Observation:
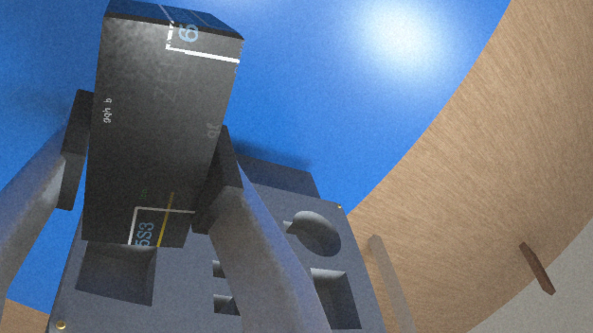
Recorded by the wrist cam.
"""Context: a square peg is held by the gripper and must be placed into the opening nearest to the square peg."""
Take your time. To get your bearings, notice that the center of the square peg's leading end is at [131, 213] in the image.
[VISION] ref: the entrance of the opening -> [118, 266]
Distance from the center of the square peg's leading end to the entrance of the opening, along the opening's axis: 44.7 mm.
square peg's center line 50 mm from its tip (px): [153, 96]
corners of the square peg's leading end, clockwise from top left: [91, 183], [168, 191], [178, 247], [84, 240]
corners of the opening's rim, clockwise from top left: [90, 230], [157, 246], [151, 306], [74, 289]
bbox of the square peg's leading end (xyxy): [84, 183, 178, 247]
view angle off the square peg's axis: 48.7°
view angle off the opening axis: 33.3°
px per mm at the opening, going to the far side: 1.6
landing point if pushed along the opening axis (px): [111, 270]
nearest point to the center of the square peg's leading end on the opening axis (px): [139, 209]
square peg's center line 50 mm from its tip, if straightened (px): [166, 107]

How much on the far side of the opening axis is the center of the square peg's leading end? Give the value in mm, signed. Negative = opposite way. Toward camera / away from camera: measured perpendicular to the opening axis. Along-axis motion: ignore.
-3.3

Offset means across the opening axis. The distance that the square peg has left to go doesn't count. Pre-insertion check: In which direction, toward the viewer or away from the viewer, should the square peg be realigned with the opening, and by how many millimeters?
Away from the viewer, 3.3 mm

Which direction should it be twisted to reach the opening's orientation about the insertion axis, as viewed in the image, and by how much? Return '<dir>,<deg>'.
clockwise,7.3

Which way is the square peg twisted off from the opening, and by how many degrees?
Counterclockwise, 7.3°

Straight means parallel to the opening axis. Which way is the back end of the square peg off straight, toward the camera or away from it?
Away from the camera, by 6.0°.

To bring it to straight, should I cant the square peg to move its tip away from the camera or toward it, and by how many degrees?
Tip away from the camera, 6.0°

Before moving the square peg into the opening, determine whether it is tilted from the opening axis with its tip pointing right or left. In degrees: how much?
right, 6.0°

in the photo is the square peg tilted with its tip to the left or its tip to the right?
right

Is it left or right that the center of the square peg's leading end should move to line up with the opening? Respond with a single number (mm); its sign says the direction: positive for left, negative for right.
-2.8

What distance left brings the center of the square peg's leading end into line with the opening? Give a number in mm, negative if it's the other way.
-2.8
